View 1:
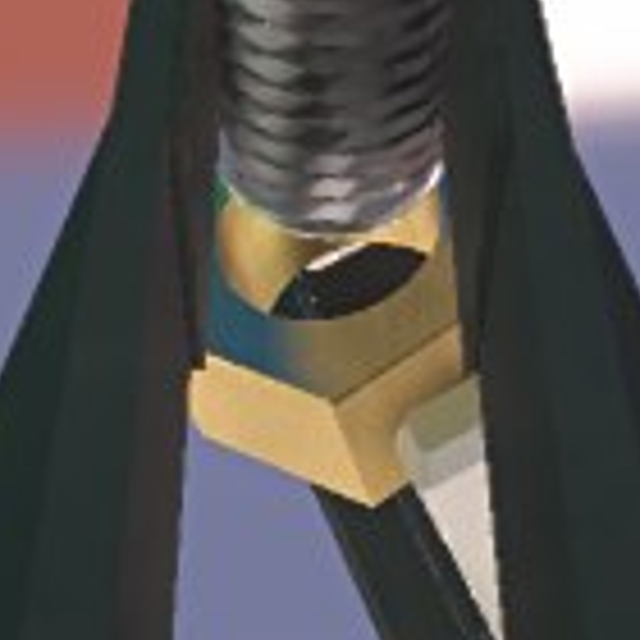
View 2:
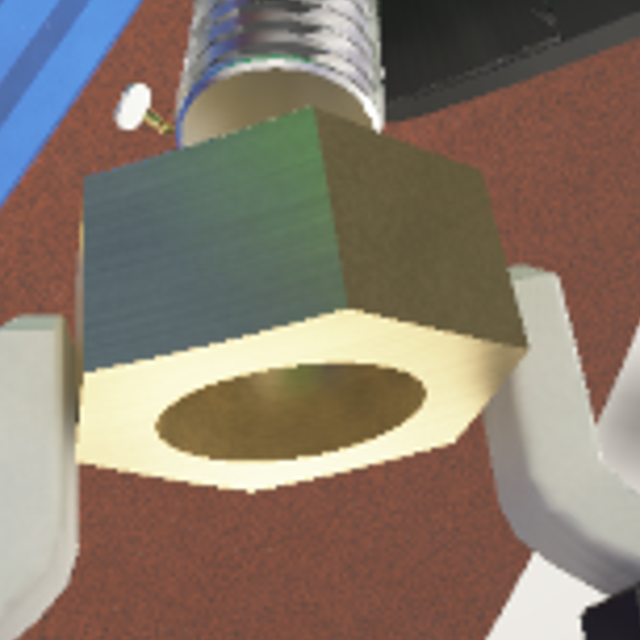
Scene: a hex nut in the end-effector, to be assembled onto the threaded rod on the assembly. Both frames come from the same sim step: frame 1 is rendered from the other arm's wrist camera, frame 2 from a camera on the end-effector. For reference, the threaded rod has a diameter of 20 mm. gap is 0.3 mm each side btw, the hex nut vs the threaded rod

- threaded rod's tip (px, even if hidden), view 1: (329, 143)
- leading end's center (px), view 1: (327, 222)
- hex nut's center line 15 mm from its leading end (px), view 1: (361, 317)
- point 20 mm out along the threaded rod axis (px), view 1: (327, 269)
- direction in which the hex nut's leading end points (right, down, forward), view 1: [-0.22, -0.71, -0.67]
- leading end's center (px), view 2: (270, 235)
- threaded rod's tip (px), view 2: (277, 141)
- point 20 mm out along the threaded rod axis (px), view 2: (263, 311)
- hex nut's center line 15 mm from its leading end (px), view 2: (289, 394)
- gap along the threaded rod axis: 12 mm
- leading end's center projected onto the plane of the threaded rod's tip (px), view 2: (277, 140)
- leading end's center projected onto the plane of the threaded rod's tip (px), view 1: (328, 144)
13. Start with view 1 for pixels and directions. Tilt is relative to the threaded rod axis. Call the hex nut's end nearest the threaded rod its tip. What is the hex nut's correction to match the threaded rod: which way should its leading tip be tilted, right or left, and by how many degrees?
Right, 13.1 degrees
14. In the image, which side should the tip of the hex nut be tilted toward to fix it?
Right
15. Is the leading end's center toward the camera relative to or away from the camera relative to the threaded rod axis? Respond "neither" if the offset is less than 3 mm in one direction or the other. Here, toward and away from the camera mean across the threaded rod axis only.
neither
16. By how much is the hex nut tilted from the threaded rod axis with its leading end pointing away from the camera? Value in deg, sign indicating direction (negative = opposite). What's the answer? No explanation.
5.1
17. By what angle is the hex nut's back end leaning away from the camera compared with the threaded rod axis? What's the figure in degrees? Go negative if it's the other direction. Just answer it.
-5.1
